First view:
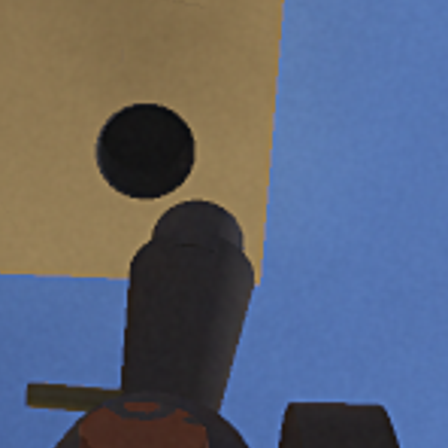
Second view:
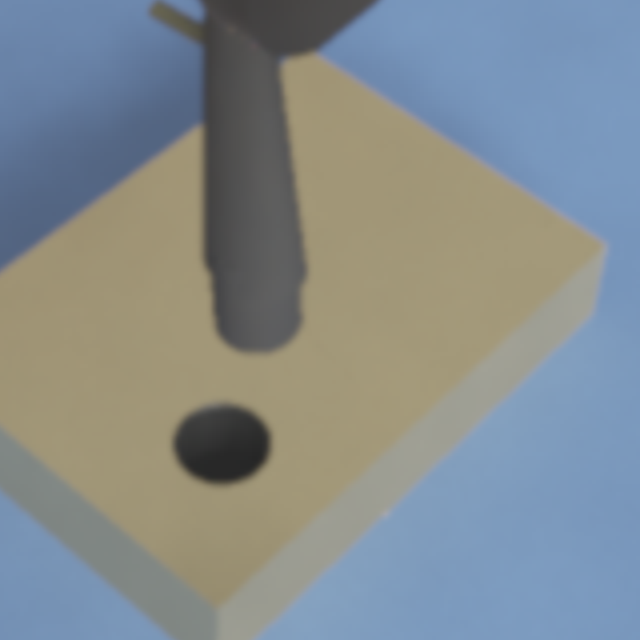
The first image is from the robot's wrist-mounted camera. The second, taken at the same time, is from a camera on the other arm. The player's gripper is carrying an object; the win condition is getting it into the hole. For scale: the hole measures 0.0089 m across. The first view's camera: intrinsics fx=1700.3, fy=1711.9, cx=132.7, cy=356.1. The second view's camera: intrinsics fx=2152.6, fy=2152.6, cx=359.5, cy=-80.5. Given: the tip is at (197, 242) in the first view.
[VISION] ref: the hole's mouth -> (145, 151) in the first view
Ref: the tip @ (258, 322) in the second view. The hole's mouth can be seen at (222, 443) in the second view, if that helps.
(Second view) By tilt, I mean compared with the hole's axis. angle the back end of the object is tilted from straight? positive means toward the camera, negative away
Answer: -4°

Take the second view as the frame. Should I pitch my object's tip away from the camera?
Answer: Yes.

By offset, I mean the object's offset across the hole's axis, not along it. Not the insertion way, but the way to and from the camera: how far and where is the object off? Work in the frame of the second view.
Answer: 3 mm too close to the camera

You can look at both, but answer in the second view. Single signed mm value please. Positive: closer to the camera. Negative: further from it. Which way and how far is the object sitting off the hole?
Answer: 3

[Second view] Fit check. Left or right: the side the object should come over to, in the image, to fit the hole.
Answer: Left

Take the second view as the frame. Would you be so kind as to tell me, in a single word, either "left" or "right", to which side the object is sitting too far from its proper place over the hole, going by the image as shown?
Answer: right
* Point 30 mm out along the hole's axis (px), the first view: (147, 274)
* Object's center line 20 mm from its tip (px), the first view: (180, 343)
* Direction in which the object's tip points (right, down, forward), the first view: [0.10, -0.42, 0.90]
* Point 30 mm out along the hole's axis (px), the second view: (227, 231)
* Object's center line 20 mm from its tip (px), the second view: (247, 153)
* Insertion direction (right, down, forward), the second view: [-0.06, 0.76, 0.65]
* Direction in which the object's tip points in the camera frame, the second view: [0.02, 0.80, 0.60]
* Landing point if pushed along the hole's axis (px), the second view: (252, 472)
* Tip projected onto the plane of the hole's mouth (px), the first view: (190, 157)

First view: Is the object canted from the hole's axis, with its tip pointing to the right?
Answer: Yes

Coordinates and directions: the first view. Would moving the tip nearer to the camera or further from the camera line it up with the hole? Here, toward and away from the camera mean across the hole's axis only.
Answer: Nearer
